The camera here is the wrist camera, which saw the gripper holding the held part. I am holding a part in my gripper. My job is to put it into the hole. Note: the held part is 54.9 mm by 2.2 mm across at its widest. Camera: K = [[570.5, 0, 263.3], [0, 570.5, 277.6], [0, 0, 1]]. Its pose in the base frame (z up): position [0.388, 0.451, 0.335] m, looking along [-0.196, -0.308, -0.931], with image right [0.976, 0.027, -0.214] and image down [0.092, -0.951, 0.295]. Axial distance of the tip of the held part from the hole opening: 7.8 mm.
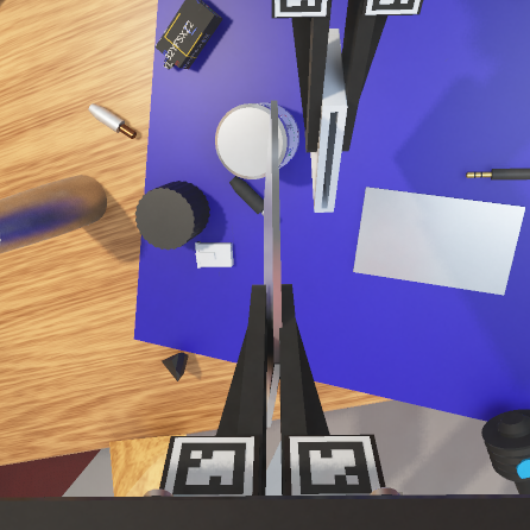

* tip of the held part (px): (269, 157)
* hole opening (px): (328, 165)
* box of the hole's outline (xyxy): [321, 111, 338, 208]
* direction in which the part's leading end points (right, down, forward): [0.00, -0.86, 0.51]
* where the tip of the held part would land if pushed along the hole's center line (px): (269, 142)
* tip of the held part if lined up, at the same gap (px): (330, 180)
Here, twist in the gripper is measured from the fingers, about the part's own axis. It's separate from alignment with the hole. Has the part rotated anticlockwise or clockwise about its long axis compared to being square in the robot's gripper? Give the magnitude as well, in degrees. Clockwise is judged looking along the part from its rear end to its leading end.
clockwise, 4 degrees
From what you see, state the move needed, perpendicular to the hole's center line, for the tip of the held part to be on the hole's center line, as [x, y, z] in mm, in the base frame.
[21.5, -9.0, -13.4]
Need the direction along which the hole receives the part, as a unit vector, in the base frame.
[-0.18, 0.66, -0.73]
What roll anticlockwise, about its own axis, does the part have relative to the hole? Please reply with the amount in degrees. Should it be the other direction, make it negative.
-4
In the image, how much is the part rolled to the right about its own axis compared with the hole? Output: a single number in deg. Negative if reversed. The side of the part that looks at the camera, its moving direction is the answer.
4
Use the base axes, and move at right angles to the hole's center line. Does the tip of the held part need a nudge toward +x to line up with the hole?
yes
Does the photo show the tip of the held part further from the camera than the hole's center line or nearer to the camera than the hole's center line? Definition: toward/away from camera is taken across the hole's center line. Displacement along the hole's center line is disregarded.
nearer
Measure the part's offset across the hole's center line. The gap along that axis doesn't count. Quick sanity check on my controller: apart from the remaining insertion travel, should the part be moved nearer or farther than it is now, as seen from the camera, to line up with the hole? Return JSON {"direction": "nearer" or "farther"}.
{"direction": "farther"}
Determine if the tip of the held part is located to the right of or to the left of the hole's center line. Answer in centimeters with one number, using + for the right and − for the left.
-2.2
